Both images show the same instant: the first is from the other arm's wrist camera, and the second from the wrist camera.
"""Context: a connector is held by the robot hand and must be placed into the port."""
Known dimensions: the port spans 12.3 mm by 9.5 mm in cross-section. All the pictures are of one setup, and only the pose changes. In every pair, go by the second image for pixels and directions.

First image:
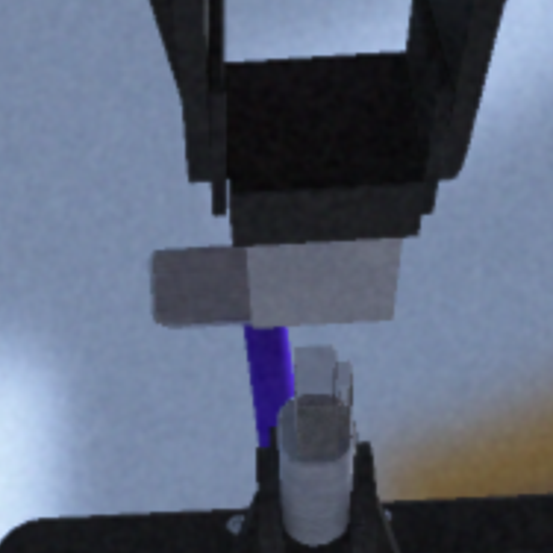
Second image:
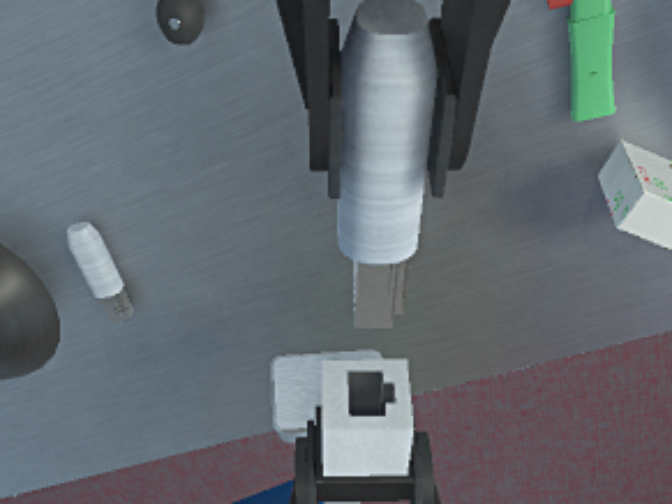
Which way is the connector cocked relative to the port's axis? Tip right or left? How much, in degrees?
0 degrees
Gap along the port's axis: 23.5 mm

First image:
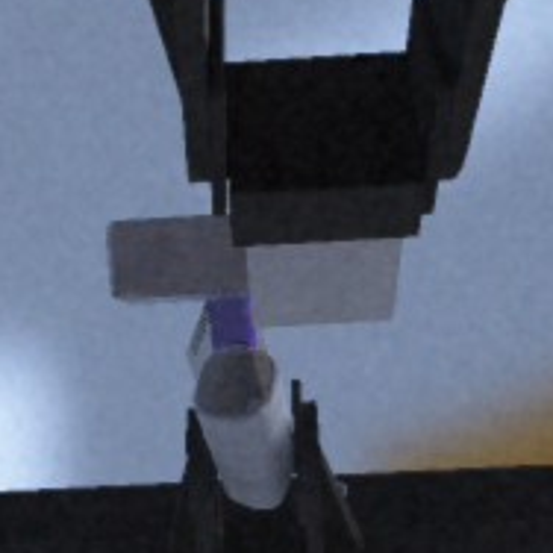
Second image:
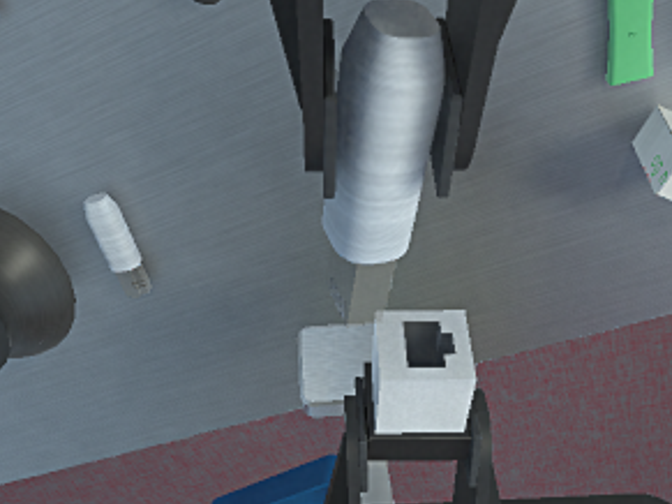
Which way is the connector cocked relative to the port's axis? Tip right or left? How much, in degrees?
Left, 6 degrees
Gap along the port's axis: 12.1 mm

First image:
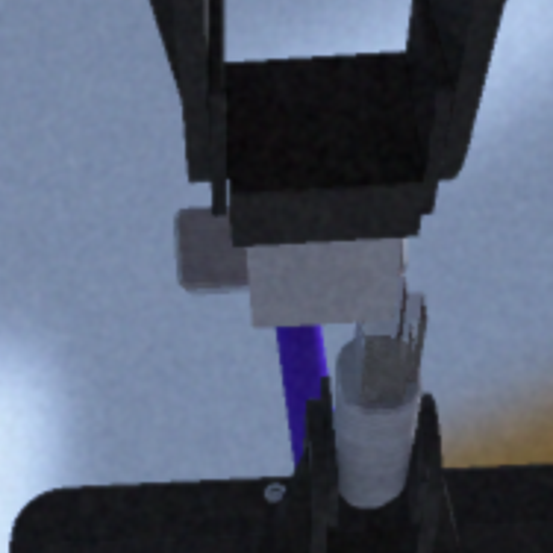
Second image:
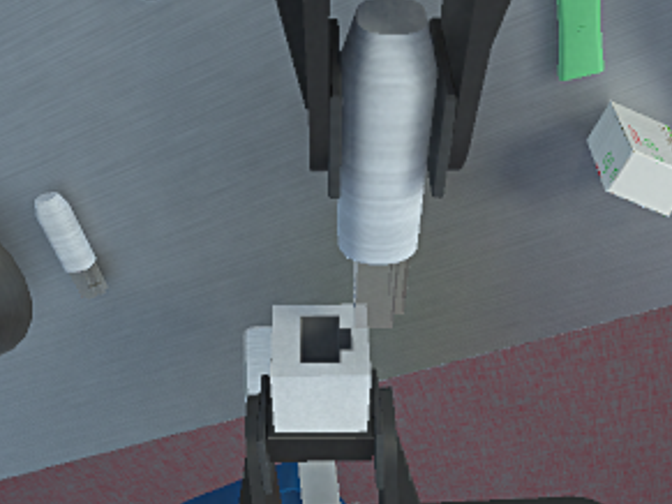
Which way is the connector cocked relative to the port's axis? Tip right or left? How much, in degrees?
0 degrees
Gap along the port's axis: 7.0 mm

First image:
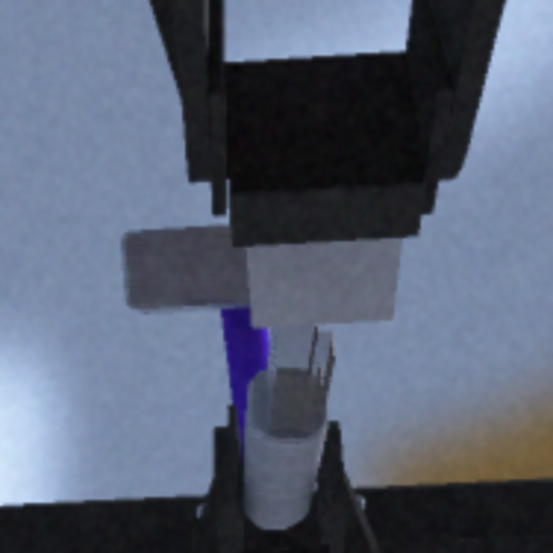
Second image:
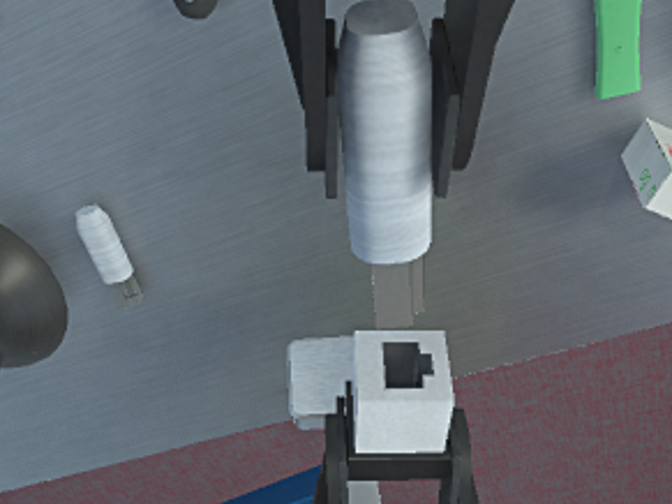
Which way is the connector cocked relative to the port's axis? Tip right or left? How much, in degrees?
Right, 6 degrees
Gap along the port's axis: 14.5 mm
